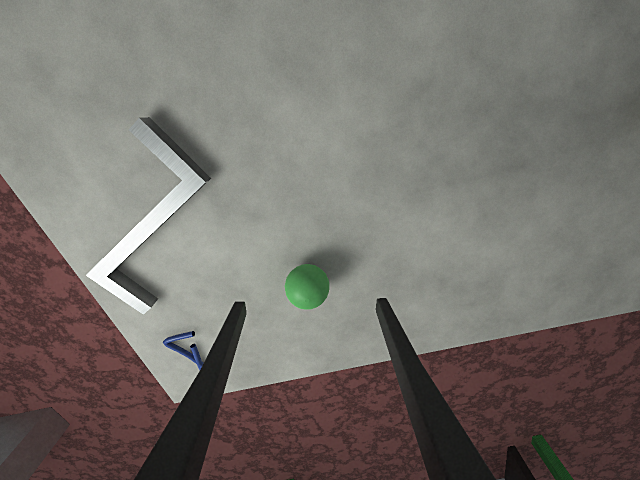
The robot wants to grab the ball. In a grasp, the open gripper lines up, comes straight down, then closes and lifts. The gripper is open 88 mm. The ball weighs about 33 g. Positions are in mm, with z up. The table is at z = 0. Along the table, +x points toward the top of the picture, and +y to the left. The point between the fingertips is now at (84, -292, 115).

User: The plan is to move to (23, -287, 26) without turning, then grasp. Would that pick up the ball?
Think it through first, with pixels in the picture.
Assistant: Open fingertips: (266, 297) and (348, 295)
Their height above the table: 26 mm
Way in: clear.
The fingers overlap it by 21 mm from their tips.
Width at the pads: 44 mm
Once gripped, the pads press on it about 20° from head-on.
Weight: about 33 g
Center of mass: (307, 286), 11 mm horizontally from the middle of where it's gripped
The pads can hold that.
Answer: Yes
